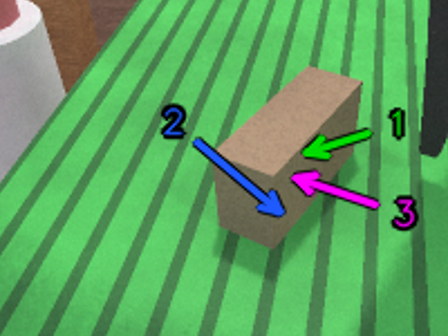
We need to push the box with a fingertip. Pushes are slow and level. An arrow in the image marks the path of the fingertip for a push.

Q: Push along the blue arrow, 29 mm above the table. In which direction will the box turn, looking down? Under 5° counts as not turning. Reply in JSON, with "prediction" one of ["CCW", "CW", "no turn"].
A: {"prediction": "CCW"}
